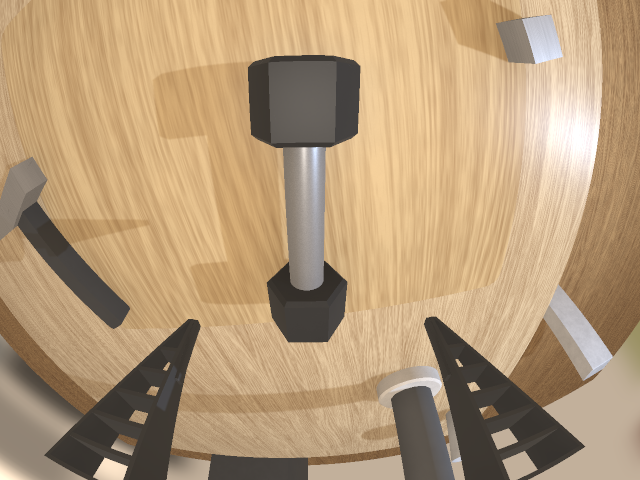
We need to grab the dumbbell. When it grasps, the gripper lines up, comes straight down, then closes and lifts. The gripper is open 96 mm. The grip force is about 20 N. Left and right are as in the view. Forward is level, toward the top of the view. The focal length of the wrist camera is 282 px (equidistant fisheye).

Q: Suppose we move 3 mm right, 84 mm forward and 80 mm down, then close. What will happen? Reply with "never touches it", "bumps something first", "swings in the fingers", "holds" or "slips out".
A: slips out

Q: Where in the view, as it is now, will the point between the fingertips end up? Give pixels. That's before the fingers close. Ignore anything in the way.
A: [314, 90]

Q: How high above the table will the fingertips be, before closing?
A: 27 mm

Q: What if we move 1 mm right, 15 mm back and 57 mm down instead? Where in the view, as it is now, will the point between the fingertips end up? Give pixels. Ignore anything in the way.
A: [313, 268]

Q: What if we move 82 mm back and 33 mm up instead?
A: [316, 456]

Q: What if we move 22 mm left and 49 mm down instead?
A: [270, 257]

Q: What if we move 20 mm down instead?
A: [311, 293]
